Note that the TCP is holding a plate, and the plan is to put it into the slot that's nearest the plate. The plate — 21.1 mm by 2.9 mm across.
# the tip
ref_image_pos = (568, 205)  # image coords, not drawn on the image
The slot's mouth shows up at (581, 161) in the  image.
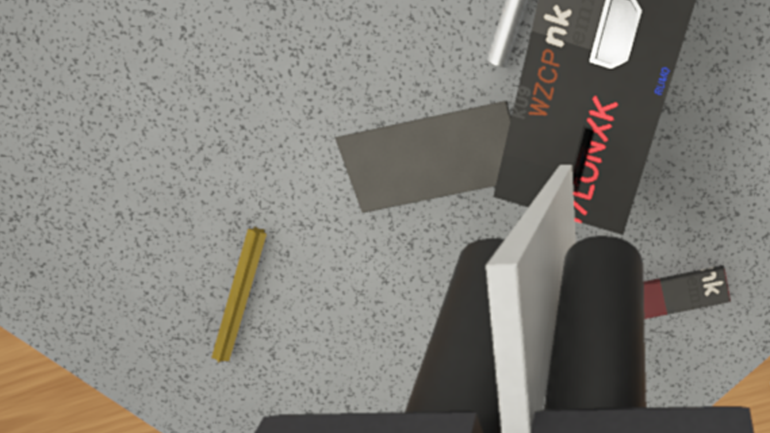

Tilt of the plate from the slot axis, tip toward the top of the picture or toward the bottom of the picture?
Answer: down
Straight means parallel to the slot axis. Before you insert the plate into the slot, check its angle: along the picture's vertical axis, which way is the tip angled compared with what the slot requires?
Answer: Down
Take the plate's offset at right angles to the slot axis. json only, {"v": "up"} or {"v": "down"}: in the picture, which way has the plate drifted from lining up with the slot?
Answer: {"v": "down"}
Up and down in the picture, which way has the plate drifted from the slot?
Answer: Down
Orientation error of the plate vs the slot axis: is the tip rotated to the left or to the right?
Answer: left
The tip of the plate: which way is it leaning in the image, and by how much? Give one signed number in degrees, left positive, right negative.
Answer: 3°
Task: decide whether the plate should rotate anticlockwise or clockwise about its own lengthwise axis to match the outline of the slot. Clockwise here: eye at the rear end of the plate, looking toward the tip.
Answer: clockwise
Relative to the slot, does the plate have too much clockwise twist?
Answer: No.
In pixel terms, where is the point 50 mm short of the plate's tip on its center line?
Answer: (551, 252)
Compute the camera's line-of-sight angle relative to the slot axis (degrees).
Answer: 11°
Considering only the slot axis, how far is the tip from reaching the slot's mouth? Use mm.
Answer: Hard to tell from nearly end-on: probably 33 to 54 mm. A look from the side would settle it.
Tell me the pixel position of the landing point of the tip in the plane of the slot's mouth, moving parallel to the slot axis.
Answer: (582, 175)
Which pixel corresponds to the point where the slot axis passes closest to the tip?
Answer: (565, 188)
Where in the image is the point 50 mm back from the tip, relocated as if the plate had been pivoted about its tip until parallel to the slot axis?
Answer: (537, 270)
